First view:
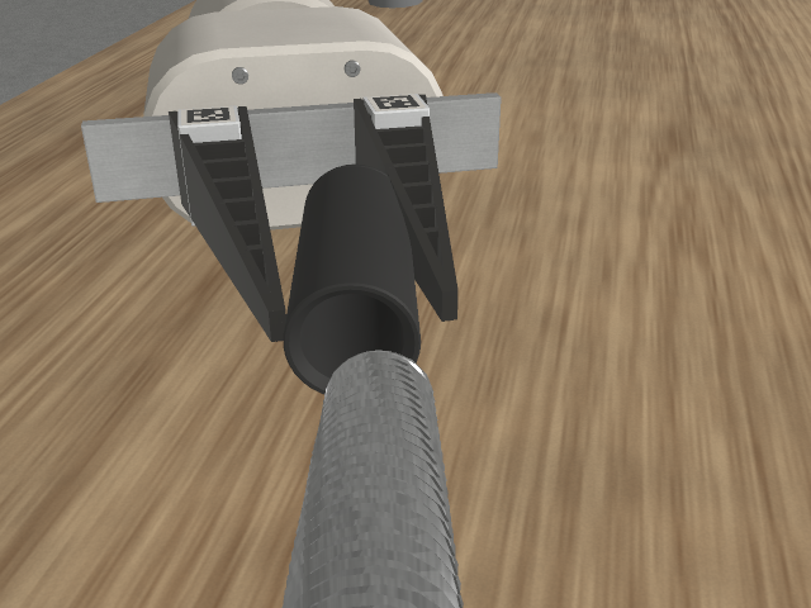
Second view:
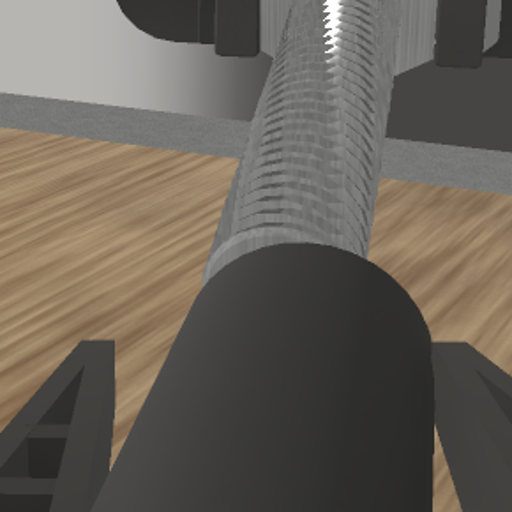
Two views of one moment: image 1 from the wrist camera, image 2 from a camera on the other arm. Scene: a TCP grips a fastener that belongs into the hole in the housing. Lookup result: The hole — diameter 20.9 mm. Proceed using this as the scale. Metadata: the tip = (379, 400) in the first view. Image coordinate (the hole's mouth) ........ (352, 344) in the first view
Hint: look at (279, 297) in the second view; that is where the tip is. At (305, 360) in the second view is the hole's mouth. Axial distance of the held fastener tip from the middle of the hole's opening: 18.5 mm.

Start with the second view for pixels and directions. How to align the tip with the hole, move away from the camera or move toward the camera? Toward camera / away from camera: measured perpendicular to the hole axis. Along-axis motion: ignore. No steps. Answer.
Toward

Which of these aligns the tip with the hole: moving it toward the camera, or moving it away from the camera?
Toward

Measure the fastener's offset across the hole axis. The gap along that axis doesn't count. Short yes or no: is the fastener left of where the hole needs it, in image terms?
Yes

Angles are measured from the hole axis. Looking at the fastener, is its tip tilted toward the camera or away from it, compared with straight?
away

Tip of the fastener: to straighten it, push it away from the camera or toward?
Toward
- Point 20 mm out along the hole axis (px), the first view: (350, 404)
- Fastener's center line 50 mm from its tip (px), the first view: (374, 551)
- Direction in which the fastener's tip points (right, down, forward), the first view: [-0.02, -0.26, 0.96]
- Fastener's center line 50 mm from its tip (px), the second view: (323, 110)
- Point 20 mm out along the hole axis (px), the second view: (322, 294)
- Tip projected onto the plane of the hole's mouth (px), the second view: (259, 358)
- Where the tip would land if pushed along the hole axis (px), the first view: (377, 345)

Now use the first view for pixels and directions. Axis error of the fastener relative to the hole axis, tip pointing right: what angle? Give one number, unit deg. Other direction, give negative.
1
